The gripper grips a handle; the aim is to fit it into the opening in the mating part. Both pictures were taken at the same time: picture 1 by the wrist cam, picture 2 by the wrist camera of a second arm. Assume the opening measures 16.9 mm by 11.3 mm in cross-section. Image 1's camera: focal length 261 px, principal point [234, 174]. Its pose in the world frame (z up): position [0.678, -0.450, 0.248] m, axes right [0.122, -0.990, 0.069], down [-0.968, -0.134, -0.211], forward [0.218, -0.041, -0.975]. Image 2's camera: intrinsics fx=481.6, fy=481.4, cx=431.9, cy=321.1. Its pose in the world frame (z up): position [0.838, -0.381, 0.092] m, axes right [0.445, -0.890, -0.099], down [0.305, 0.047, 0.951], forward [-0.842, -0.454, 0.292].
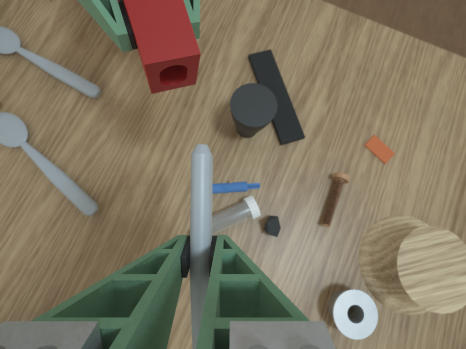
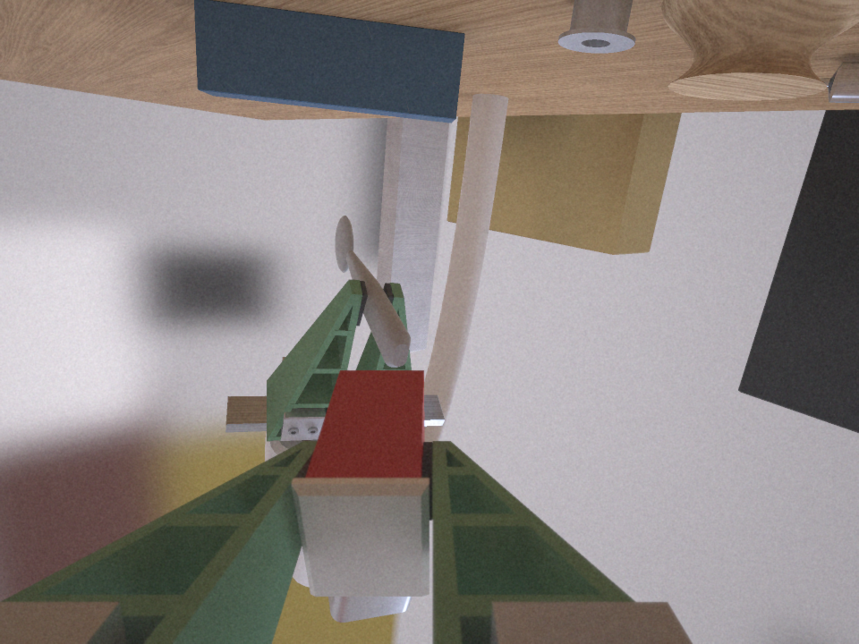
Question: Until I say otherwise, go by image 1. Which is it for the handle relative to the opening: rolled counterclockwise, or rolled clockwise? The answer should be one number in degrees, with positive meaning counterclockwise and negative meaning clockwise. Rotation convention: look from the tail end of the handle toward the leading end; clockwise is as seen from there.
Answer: 12
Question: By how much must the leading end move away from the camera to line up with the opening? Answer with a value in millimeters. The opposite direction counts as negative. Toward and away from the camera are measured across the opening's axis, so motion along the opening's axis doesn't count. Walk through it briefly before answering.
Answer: Image 1: leading end at [202, 146], opening at [173, 75]
Image 2: leading end at [400, 355], opening at [384, 413]
Let g be the gap along the axis, d the offset away from image 1's camera, and s the offset to the right in image 1
s ≈ 2.4 mm
In image 1 it looks 27.8 mm out along the axis: 0.91 g + 0.41 d = 27.8
In image 2 it looks 18.3 mm out along the axis: 0.61 g + 0.79 d + 0.02 s = 18.3
Solving: g = 30.9 mm, d = -0.7 mm
So: 0.7
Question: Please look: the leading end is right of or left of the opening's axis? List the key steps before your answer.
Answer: Leading end at [202, 146], opening at [173, 75]
Gap along the axis ≈ 30.8 mm
Pushed straight in, it lands at [179, 73]
Its miss has a component of 6.0 px right
Scale that way ≈ 2.49 px/mm
Offset = 6.0 / 2.49 = 2.4 mm
So: Right
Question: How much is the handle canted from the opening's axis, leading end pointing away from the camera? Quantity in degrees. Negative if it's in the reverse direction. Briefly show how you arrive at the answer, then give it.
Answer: If it were straight, the handle would be seen about 81° from end-on
It's seen about 80° from end-on
Its tail end leans 81 - 80 = 1° toward the camera, so its leading end points away from the camera
So: 1
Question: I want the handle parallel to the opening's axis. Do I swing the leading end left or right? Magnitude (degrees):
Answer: Left, 18 degrees
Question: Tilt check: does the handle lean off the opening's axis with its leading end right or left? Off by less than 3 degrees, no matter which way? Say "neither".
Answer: Right
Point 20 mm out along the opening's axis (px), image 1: [188, 122]
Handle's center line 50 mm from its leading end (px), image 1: [200, 273]
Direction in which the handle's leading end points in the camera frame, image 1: [0.00, -1.00, 0.07]
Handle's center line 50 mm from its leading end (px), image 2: [369, 293]
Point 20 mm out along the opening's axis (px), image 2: [390, 371]
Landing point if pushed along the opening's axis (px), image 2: [393, 416]
